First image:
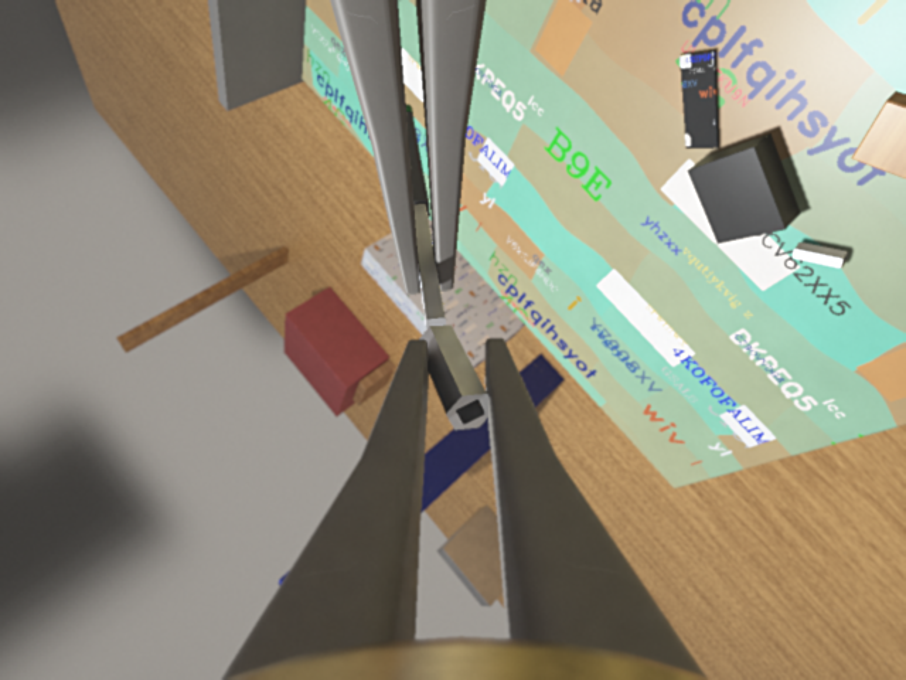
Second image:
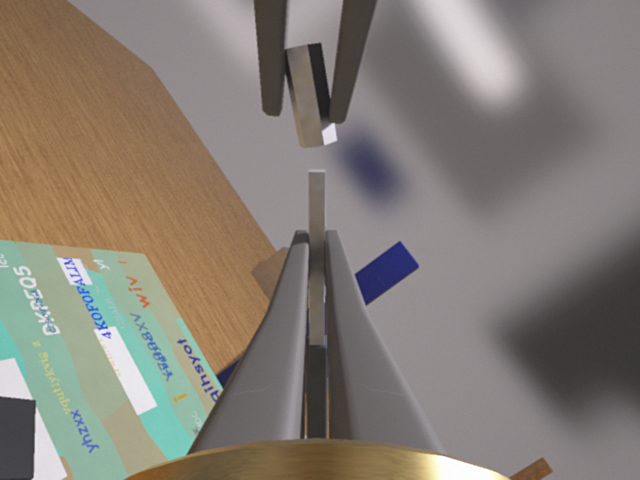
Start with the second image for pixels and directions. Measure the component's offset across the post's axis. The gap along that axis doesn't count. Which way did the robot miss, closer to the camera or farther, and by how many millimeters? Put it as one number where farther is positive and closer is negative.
-3 mm

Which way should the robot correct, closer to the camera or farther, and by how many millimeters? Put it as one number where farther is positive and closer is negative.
+3 mm

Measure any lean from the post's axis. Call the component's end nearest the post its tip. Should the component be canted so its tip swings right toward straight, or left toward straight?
Left

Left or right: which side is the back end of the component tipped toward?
Left

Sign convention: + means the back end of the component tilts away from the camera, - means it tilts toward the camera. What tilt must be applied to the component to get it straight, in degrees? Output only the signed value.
+5

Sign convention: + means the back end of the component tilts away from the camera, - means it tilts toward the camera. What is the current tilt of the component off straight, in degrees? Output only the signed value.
-5
